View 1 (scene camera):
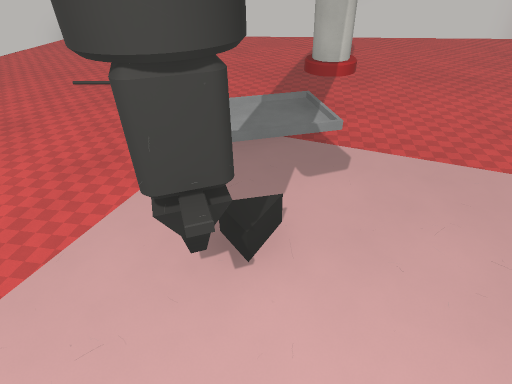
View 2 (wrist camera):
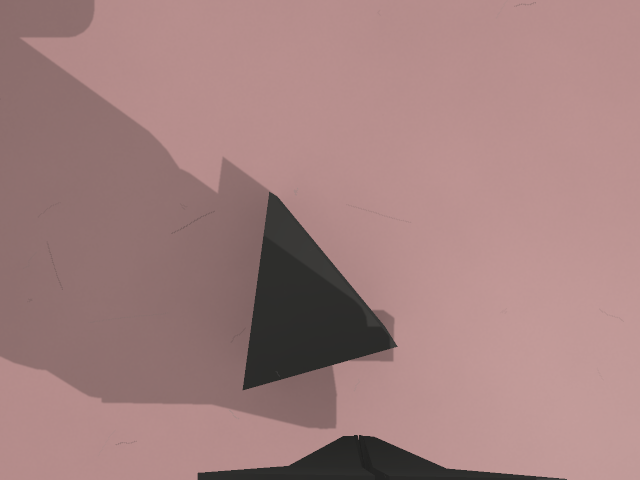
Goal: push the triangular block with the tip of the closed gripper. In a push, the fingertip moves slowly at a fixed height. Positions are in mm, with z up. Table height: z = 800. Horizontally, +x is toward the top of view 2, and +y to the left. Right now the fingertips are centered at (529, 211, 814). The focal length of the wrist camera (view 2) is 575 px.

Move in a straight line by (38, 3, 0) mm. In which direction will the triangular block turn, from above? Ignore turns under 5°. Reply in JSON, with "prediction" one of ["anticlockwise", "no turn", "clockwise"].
{"prediction": "anticlockwise"}

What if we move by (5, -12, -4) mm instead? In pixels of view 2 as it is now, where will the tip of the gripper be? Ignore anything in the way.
(407, 426)

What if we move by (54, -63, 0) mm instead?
(625, 226)
